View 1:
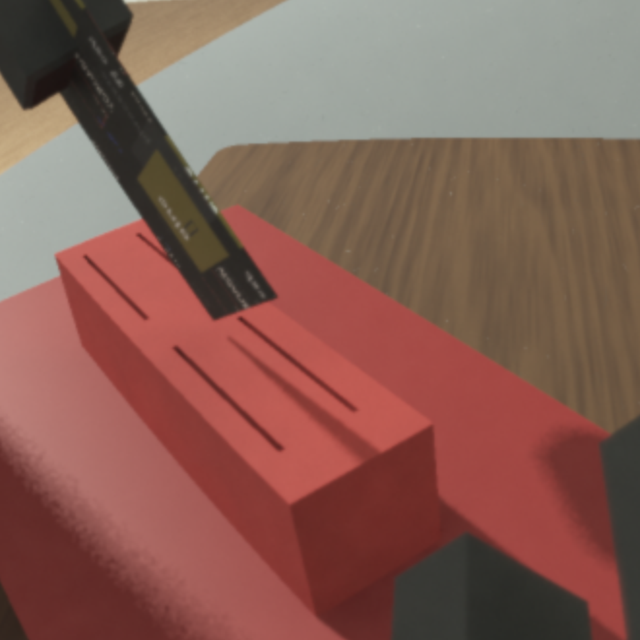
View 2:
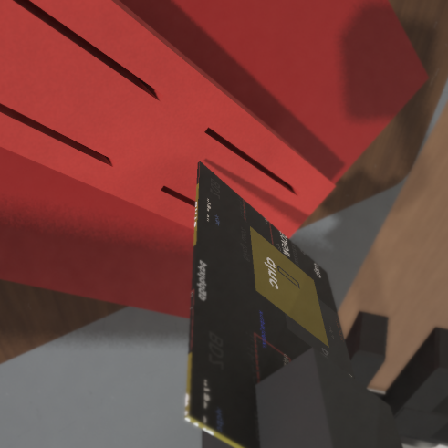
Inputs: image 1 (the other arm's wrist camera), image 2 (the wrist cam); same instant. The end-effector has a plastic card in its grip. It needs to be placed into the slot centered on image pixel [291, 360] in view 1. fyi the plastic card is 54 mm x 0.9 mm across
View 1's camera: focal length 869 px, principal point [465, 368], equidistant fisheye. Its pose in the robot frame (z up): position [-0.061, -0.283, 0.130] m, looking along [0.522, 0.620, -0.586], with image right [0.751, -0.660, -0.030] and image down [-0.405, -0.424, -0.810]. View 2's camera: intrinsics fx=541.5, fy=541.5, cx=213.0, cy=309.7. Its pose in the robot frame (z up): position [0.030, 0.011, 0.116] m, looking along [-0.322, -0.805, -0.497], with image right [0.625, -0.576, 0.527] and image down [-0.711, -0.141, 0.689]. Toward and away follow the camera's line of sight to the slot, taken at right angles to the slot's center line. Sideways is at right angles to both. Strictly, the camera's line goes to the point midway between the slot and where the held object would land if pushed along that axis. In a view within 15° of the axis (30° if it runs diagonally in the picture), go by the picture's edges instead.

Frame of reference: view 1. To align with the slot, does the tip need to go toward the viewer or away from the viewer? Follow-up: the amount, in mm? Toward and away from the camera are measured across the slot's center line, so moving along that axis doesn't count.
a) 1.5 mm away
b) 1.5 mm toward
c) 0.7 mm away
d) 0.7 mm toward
a
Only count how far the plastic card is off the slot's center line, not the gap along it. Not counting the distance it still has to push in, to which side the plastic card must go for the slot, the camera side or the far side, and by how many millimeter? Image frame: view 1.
To the far side, 1.5 mm.
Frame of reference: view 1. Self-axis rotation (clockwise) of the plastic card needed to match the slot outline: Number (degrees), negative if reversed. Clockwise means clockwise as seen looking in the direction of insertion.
0
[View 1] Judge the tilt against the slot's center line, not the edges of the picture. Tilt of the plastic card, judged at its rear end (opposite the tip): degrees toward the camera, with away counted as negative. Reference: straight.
-25°
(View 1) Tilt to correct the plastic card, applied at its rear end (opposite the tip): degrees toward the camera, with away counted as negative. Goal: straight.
25°
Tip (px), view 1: [242, 310]
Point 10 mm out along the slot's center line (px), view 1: [285, 325]
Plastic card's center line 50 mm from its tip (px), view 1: [121, 133]
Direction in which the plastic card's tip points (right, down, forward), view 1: [0.53, 0.80, 0.28]
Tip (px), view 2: [267, 221]
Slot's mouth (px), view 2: [258, 166]
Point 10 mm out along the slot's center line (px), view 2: [278, 185]
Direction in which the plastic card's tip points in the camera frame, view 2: [0.00, -0.65, 0.76]
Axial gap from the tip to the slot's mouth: 17.1 mm
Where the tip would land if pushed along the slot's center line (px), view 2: [234, 187]
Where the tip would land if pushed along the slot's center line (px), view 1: [254, 370]
